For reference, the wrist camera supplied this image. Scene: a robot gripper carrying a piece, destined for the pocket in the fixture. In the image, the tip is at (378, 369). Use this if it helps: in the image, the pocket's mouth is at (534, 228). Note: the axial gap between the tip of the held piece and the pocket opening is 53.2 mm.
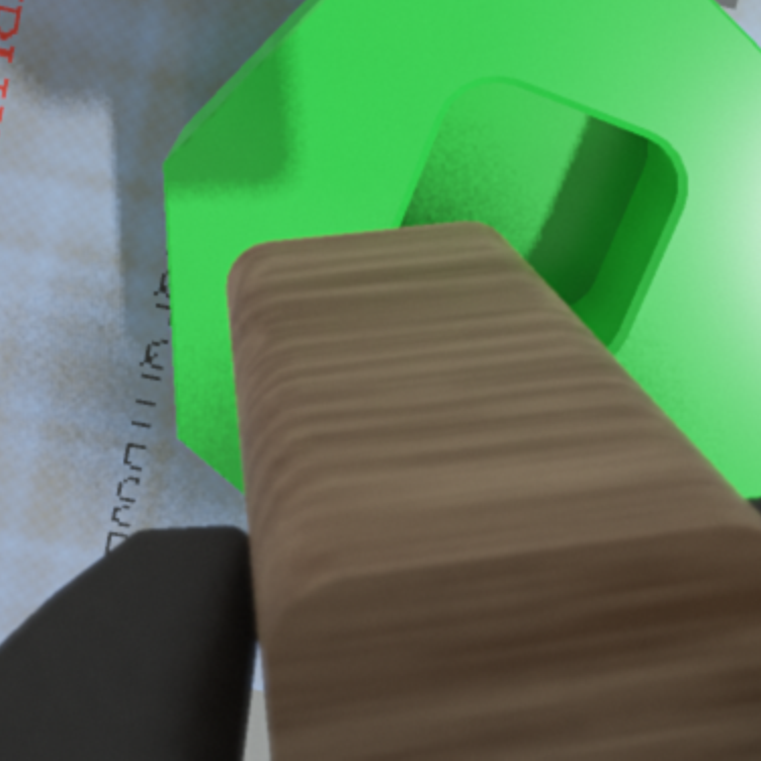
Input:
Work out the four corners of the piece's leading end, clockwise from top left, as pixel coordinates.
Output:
(221, 245), (509, 216), (525, 485), (247, 522)

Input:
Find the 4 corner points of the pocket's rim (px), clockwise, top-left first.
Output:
(465, 67), (697, 158), (599, 380), (371, 297)

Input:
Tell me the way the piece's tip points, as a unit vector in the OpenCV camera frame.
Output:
[-0.18, -0.17, 0.97]

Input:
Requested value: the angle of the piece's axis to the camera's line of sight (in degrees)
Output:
19

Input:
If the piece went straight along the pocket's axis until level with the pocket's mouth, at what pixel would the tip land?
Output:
(375, 215)

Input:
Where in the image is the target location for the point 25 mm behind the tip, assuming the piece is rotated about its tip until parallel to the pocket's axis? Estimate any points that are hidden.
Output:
(380, 491)

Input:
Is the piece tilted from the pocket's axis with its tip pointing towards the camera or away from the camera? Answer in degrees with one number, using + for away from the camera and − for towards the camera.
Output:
+1

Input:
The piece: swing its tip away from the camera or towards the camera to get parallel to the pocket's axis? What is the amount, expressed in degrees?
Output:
1° towards

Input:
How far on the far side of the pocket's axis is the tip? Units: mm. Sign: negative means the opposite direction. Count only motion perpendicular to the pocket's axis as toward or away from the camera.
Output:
-6

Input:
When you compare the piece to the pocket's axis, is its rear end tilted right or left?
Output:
right

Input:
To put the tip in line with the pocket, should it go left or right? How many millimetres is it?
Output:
19 mm right

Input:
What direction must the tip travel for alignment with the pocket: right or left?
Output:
right

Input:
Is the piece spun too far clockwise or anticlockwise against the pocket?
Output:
anticlockwise

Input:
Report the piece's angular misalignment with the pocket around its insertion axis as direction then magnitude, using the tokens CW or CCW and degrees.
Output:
CCW 25
